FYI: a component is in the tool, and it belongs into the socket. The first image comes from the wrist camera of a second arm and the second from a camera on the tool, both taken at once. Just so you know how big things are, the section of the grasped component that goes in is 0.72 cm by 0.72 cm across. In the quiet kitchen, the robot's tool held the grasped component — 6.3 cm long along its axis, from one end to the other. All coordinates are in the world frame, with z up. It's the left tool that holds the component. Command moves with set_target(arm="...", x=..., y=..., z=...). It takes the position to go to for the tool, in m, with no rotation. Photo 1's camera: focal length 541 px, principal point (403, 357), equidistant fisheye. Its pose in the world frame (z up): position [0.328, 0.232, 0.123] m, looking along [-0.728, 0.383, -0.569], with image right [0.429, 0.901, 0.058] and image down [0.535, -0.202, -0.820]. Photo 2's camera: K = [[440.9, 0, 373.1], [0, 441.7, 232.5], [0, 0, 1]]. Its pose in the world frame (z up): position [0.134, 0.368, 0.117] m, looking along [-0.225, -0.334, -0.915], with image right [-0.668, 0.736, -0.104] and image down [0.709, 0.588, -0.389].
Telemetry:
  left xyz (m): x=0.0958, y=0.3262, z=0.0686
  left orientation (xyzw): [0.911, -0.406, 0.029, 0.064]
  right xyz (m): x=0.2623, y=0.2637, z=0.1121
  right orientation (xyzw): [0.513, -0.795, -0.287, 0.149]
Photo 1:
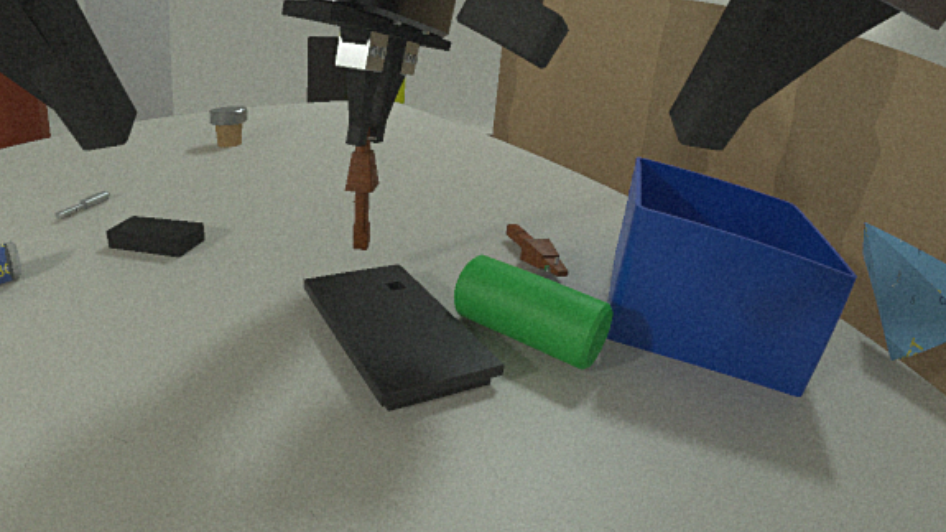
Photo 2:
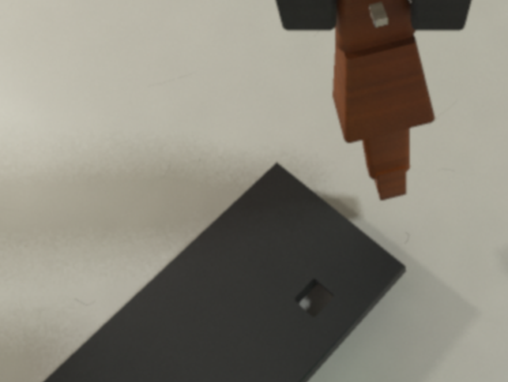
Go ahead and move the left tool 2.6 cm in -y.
set_target(arm="left", x=0.0958, y=0.3002, z=0.0686)
